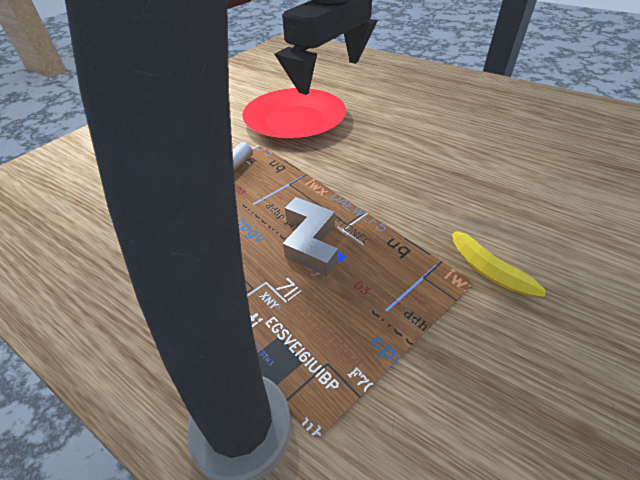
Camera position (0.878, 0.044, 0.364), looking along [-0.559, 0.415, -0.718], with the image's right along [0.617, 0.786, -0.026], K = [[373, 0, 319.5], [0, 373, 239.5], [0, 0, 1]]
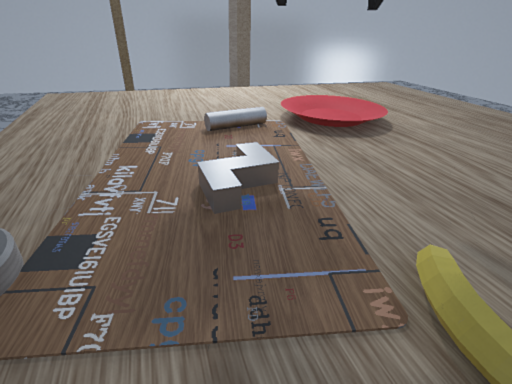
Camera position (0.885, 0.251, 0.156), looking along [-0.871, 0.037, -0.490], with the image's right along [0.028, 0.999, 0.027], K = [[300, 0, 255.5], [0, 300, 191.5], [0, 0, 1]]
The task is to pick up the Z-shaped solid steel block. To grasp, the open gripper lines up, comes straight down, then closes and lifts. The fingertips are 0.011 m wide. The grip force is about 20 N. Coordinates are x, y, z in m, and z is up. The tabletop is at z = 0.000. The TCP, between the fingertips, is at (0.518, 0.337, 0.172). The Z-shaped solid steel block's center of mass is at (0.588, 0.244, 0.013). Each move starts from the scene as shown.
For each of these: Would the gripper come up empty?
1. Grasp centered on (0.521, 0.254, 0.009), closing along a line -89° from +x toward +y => Yes.
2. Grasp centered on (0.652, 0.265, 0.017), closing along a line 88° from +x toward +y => Yes.
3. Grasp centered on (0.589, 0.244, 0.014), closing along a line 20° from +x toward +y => No.
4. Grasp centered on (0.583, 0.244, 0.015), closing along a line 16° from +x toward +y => No.
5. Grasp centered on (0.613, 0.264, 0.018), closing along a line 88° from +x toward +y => Yes.
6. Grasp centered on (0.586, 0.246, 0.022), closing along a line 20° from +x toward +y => No.
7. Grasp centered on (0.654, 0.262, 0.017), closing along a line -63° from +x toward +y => Yes.
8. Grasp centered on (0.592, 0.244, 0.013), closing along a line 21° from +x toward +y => No.
